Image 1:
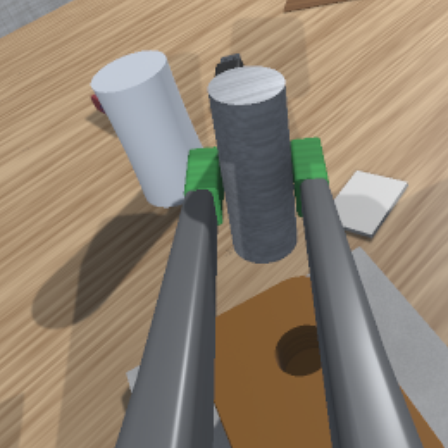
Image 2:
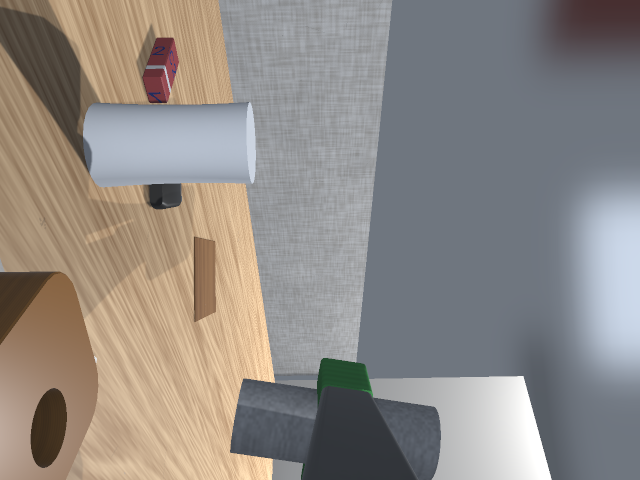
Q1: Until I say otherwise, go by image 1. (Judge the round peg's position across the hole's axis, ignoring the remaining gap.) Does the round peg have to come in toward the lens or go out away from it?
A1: in

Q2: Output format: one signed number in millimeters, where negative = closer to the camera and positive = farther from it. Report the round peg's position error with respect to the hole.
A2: 3.8

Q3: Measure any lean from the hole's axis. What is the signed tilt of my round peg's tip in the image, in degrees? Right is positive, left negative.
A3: -10°

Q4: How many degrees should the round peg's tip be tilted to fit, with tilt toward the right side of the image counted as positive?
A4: 10°

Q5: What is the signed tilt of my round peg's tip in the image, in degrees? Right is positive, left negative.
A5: -10°
